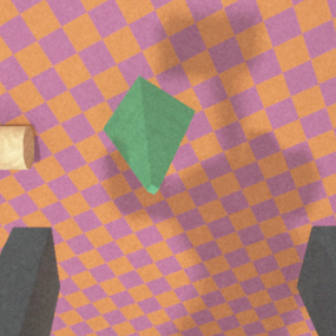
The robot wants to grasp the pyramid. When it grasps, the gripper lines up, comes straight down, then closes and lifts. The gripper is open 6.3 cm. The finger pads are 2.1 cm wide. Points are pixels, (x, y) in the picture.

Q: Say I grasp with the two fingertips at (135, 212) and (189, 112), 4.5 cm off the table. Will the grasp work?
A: Yes.
